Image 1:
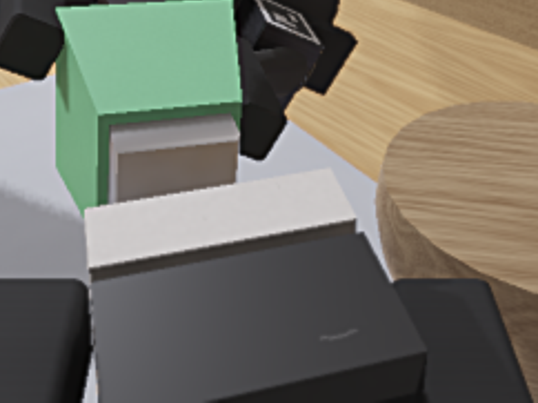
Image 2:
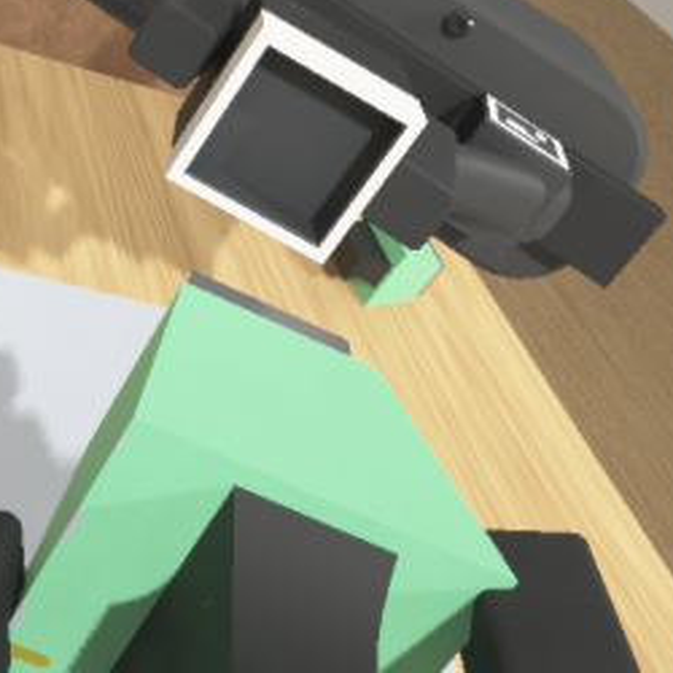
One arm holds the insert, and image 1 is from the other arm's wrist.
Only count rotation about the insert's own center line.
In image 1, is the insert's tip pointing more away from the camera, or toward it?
Toward
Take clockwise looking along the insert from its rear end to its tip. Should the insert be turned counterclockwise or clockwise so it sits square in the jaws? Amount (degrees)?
Counterclockwise, 26.9°
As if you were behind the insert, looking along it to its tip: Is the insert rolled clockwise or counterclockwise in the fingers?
Clockwise
